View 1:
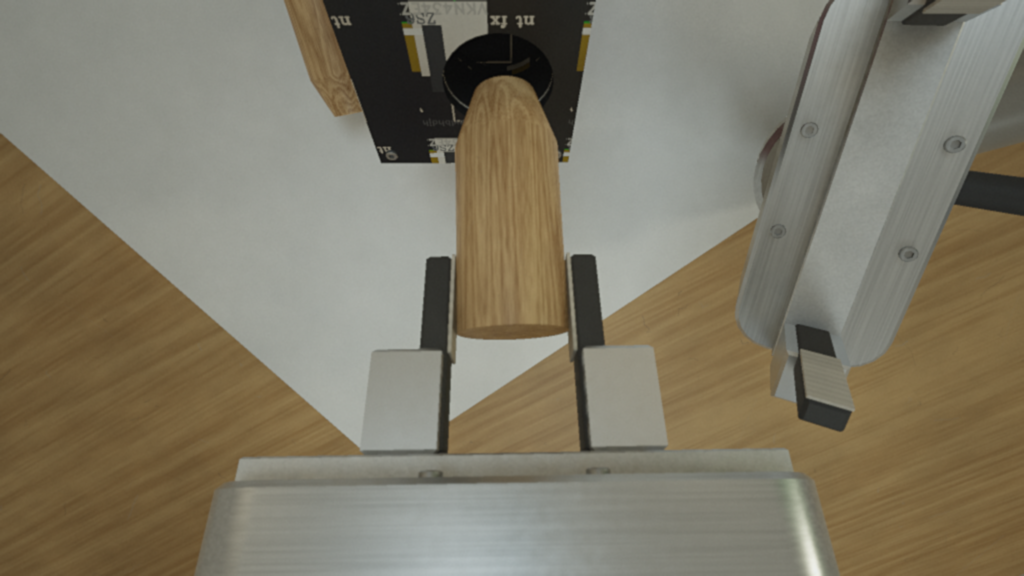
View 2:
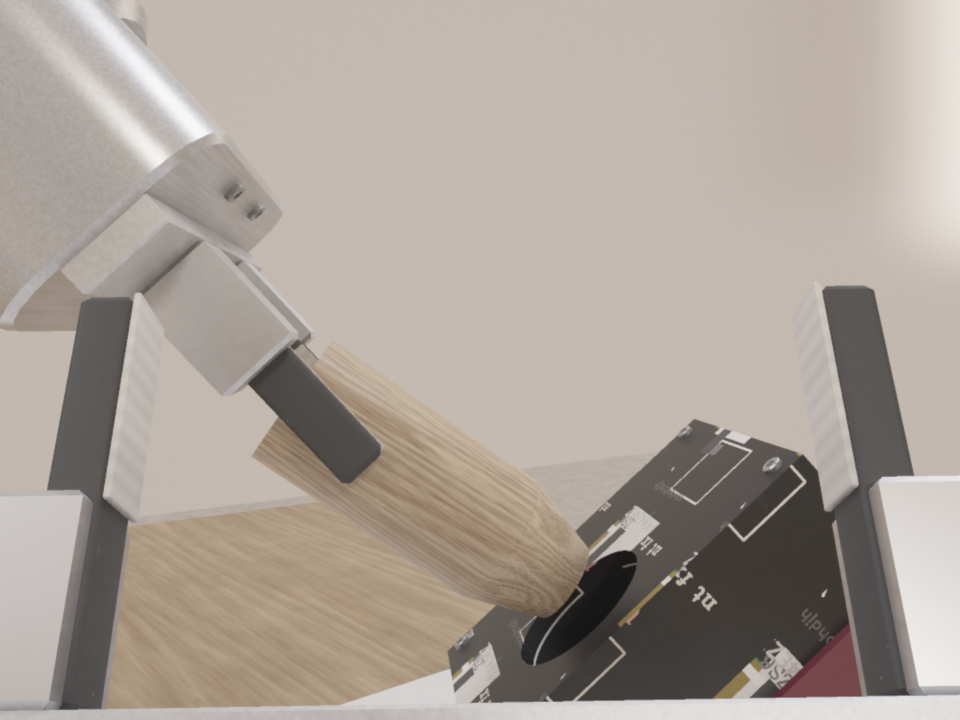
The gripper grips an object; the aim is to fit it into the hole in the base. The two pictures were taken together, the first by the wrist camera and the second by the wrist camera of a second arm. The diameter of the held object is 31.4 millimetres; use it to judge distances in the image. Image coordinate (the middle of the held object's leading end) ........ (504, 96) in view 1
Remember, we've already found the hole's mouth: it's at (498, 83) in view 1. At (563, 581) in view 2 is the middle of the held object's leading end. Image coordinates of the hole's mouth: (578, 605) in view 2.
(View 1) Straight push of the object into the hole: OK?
Not yet. Tilt the object's rear end 12 degrees toward the viewer, pivoting on its tip. Shift the object 1.9 mm to the left. Then push it straight in.
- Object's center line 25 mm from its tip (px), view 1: (506, 168)
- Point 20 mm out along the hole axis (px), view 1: (498, 130)
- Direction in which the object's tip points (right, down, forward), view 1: [-0.04, -0.97, 0.23]
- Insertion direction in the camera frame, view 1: [-0.01, -0.90, 0.43]
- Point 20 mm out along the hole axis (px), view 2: (521, 544)
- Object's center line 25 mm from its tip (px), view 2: (476, 522)
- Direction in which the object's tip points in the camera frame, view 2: [0.81, 0.57, 0.12]
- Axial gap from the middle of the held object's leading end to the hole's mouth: 7.3 mm
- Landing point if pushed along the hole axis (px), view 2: (584, 603)
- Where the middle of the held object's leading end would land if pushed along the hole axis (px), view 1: (504, 80)

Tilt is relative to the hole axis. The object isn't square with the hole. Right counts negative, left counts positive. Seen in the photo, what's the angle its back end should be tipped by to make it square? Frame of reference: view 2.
-12°

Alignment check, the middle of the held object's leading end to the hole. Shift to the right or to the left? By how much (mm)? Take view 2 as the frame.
1.4 mm left

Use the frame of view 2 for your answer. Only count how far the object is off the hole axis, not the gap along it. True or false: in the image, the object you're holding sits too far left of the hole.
False
